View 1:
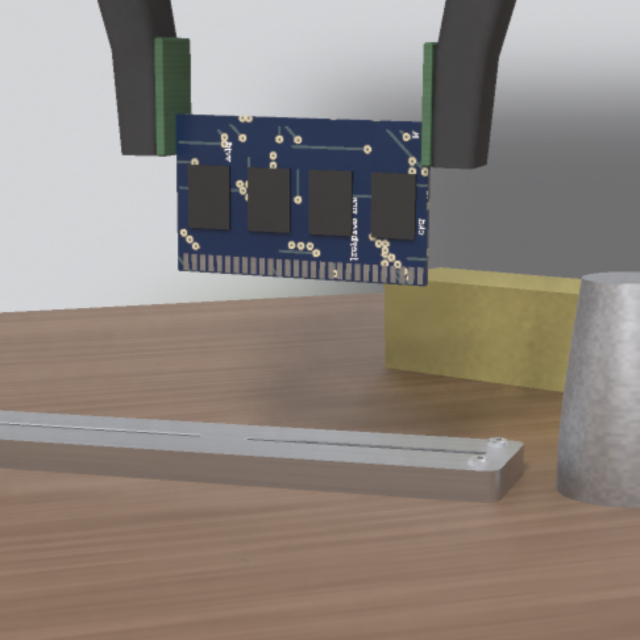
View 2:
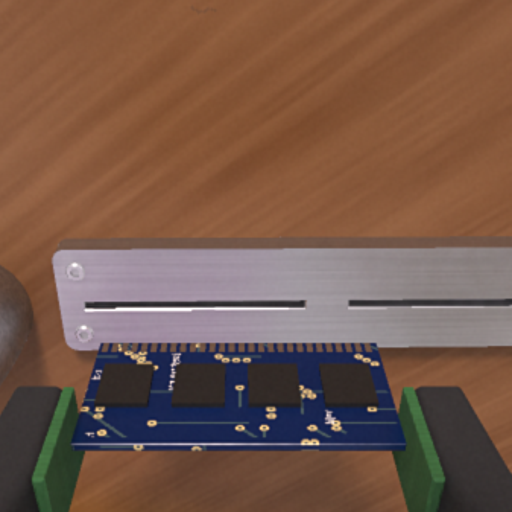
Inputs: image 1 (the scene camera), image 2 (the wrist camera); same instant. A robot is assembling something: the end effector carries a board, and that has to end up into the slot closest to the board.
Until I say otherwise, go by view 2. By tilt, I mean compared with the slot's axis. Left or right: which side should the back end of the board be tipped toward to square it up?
Right
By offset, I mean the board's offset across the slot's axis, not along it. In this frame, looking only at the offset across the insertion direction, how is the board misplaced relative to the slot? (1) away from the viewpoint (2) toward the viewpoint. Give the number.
2
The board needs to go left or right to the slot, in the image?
Left
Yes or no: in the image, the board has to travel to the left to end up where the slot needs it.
Yes
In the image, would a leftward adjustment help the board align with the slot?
Yes
